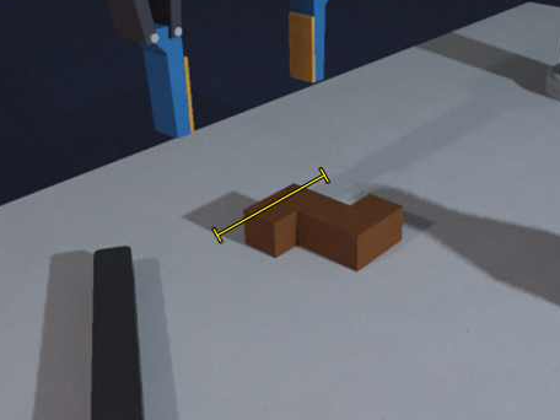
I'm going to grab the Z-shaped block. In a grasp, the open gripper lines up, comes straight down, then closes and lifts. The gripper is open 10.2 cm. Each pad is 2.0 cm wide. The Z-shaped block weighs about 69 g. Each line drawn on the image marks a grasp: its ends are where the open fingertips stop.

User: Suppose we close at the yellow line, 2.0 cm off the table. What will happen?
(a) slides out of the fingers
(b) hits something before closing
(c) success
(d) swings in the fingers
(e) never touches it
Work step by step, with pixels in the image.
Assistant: Open fingertips: [217, 235] and [324, 175]
Way in: clear.
The fingers overlap it by 0.5 cm from their tips.
Width at the pads: 4.6 cm
Once gripped, the pads press on it head-on.
Weight: about 69 g
Center of mass: [323, 225], 3.4 cm horizontally from the middle of where it's gripped
The pads can hold that.
Answer: c
